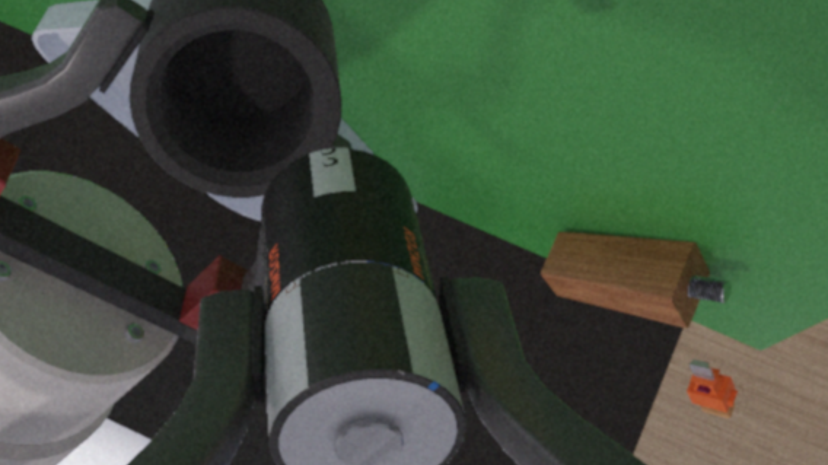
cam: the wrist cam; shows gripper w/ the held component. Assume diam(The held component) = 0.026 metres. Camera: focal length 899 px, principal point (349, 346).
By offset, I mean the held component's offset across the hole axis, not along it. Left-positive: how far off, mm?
-17.1 mm
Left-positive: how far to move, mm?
17.1 mm
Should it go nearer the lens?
Yes
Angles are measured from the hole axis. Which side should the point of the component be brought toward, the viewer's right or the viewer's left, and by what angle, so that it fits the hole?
The viewer's right, 2°
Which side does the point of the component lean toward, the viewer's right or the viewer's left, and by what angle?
The viewer's left, 2°
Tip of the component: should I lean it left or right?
Right.
